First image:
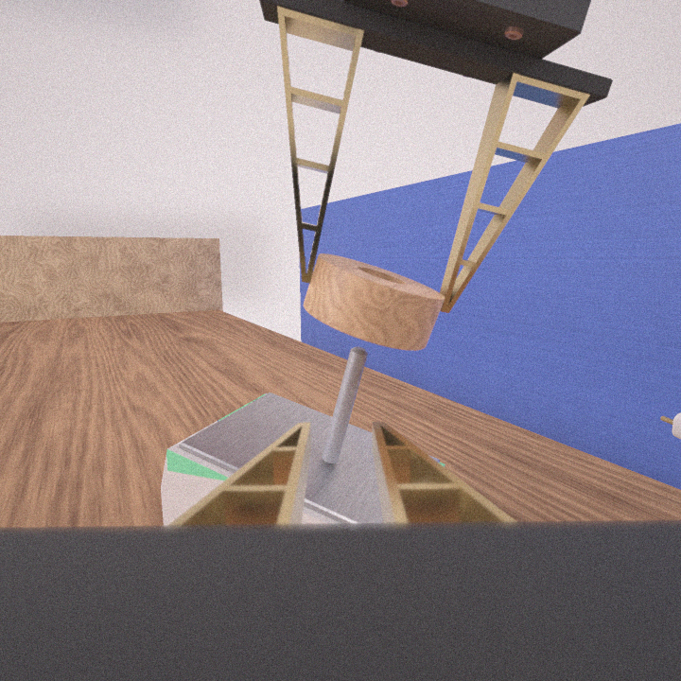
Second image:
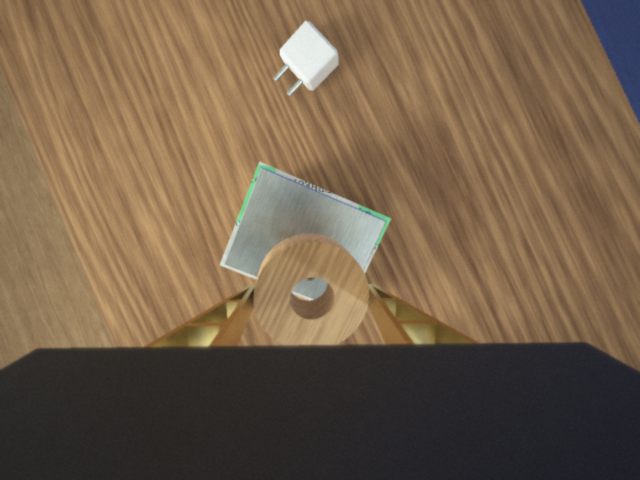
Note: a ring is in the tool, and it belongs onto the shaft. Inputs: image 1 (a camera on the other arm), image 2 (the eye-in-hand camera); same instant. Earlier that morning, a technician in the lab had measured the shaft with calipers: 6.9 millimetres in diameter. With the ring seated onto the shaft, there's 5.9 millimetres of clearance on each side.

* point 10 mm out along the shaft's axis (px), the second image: (310, 282)
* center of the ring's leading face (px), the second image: (308, 282)
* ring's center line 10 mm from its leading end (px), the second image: (310, 290)
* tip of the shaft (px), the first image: (360, 348)

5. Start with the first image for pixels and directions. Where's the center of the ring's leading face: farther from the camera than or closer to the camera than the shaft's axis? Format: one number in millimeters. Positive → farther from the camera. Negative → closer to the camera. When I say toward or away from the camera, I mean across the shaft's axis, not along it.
-0.2
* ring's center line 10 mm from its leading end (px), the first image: (373, 298)
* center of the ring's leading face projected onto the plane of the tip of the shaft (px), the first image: (358, 348)
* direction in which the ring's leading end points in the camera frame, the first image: [-0.31, 0.91, 0.27]
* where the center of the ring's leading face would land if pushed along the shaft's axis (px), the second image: (308, 275)
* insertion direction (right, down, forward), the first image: [-0.24, 0.93, 0.26]
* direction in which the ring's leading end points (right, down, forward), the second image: [-0.09, -0.19, 0.98]
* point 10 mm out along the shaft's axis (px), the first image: (367, 323)
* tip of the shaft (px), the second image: (309, 275)
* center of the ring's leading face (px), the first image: (364, 323)

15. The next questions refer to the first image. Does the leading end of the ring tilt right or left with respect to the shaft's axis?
left

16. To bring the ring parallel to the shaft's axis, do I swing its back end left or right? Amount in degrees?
4° left

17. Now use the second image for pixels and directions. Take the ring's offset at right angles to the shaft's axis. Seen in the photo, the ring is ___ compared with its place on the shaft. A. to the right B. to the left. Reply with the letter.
B
